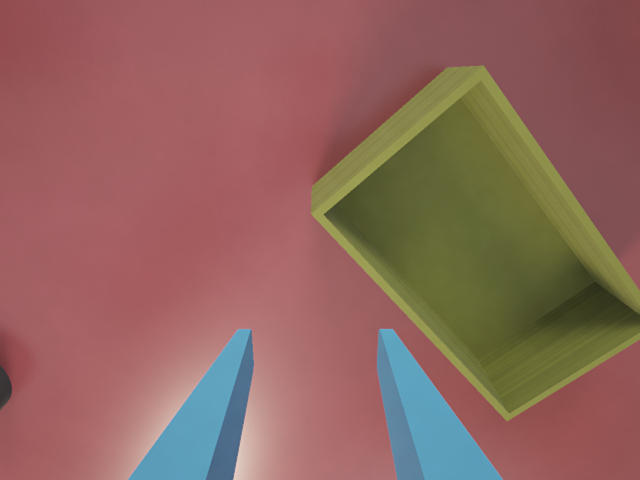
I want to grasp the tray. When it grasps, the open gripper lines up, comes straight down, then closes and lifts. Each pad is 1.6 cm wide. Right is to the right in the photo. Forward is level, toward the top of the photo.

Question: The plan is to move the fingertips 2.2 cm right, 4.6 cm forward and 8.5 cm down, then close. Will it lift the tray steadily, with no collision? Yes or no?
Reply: Yes

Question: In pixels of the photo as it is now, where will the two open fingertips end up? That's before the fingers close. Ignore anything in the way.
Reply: (318, 161) and (404, 161)

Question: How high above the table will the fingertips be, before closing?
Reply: 3.4 cm
